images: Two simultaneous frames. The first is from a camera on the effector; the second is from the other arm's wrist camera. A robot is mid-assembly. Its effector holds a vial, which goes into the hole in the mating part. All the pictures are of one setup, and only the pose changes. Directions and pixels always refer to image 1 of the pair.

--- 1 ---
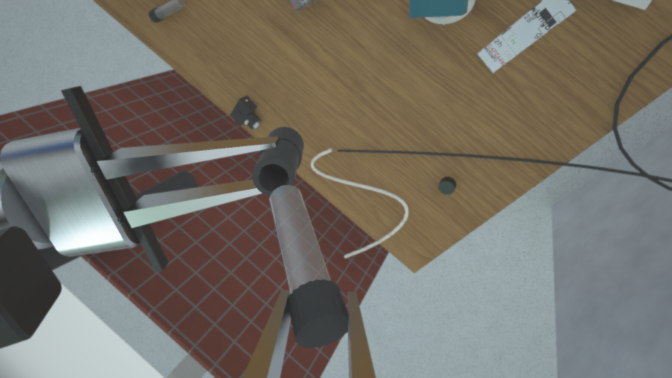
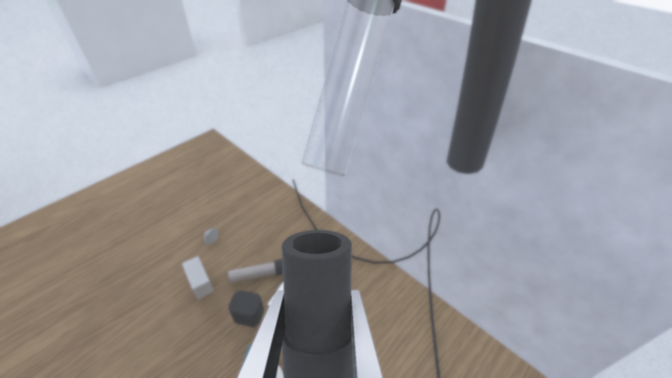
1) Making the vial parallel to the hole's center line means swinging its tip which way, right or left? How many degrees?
19 degrees right
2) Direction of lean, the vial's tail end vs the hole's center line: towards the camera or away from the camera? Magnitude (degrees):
8 degrees away
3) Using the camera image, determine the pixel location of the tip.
(285, 196)

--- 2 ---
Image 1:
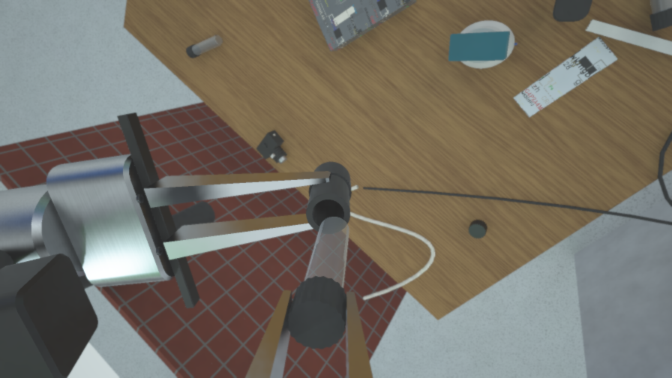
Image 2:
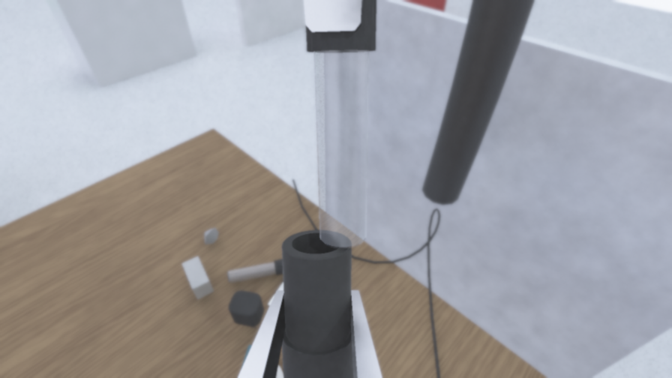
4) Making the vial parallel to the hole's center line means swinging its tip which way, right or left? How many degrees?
4 degrees left
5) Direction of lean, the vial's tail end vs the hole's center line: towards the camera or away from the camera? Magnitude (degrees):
0 degrees
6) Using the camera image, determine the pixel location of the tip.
(334, 229)

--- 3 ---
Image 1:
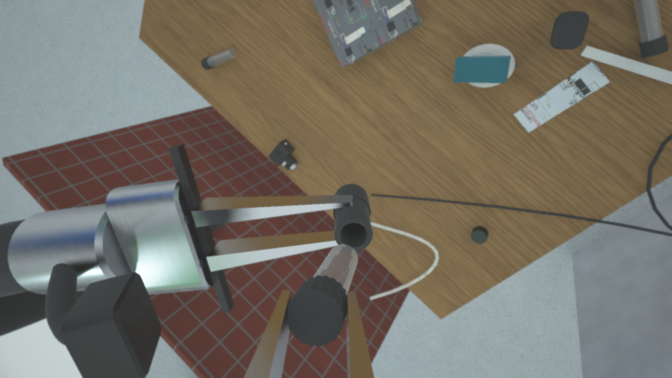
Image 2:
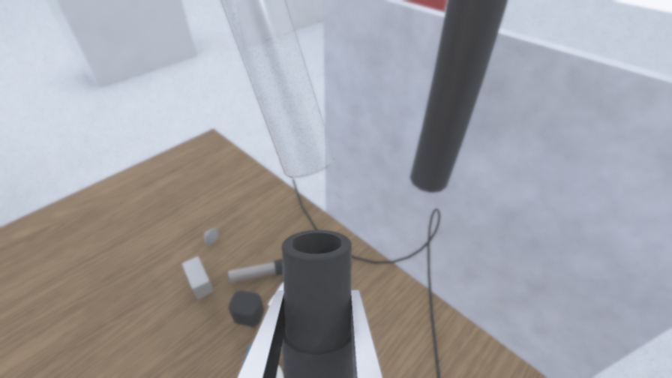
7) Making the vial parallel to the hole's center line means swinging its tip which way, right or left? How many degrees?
7 degrees left
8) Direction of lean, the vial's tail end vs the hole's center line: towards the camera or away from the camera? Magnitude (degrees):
16 degrees towards
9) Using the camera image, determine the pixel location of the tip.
(343, 258)

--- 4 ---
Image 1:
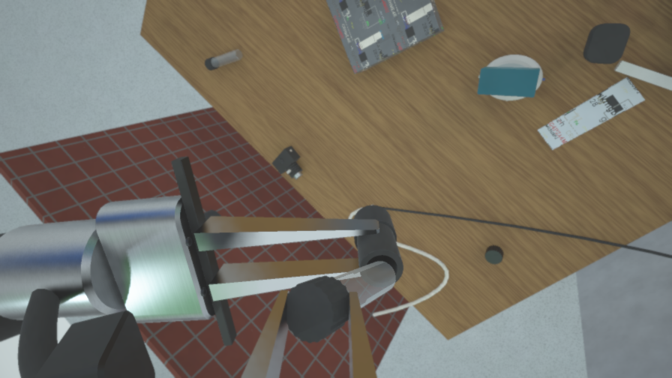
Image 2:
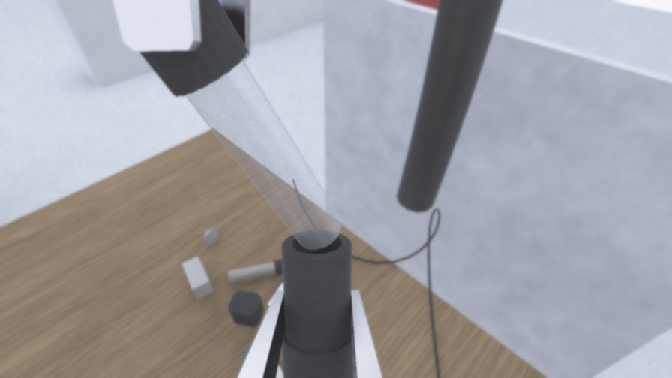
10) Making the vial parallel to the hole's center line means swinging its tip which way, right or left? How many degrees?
21 degrees left
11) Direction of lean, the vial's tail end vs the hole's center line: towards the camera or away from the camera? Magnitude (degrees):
28 degrees towards
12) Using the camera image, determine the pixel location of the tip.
(381, 276)
